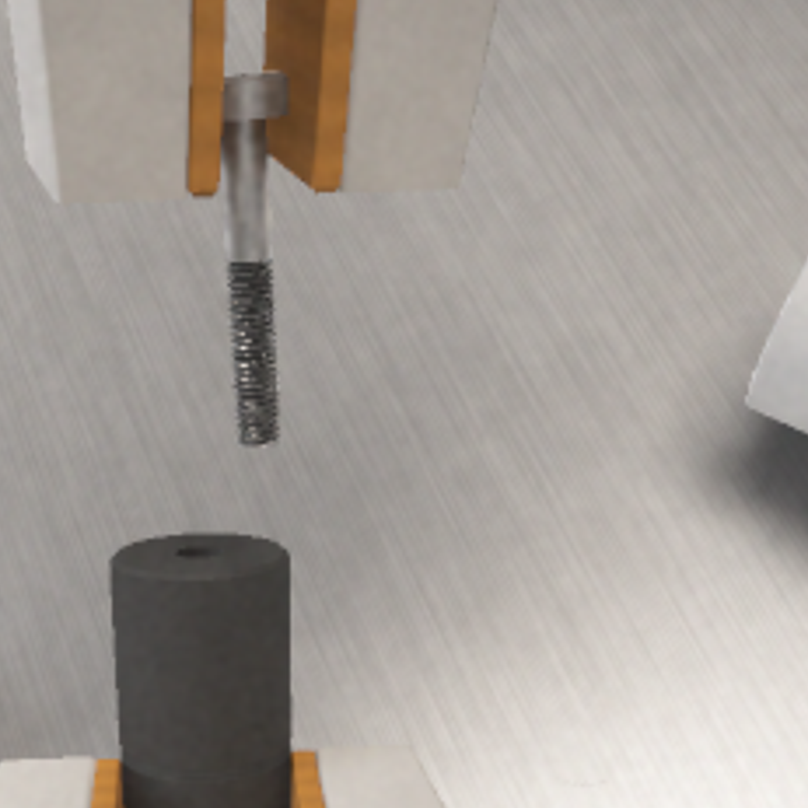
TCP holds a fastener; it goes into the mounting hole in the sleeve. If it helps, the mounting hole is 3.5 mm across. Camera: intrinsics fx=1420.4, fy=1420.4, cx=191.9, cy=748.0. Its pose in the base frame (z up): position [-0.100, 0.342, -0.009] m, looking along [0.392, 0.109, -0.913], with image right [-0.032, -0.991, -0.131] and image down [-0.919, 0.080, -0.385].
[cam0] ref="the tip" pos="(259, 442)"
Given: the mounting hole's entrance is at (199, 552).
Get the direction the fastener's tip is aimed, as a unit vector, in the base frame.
[-0.65, 0.04, -0.76]

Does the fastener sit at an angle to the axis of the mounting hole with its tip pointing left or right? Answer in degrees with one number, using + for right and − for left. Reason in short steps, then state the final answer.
Tip at (259, 442)
20 mm back along its center line: (240, 106)
If it were straight, that would be at (253, 105)
The difference has a component of 13.6 px left
At about 16.86 px/mm, that's 13.6 / 16.86 = 0.8 mm
Its tail end leans asin(0.8 / 20) = 2° that way, so its tip points right
Answer: +2

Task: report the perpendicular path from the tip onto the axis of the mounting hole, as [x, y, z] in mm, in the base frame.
[6.3, 4.8, -6.0]

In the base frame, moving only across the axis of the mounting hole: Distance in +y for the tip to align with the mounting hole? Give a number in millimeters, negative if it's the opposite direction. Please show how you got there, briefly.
Move right ≈ -4.3 mm, along [-0.02, -1.00, -0.09]
Move away from the camera ≈ 8.9 mm, along [0.70, 0.05, -0.71]
y: -4.3 × -1.0 + 8.9 × 0.05 = 4.7 mm
Answer: +4.7

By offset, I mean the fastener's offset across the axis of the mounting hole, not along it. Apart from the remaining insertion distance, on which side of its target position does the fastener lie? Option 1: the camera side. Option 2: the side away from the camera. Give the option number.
1

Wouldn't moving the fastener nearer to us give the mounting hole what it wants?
No

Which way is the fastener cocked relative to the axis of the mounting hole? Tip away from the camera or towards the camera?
Away

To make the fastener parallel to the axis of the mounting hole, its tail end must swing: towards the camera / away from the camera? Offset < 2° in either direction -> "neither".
Away

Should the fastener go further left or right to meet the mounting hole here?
left

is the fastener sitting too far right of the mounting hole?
yes

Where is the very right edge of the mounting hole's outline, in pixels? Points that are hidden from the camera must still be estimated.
(223, 551)

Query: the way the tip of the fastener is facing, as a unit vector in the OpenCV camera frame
[0.08, 0.89, 0.44]

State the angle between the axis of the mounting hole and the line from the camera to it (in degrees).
76°

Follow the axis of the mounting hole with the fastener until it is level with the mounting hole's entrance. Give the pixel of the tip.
(261, 581)
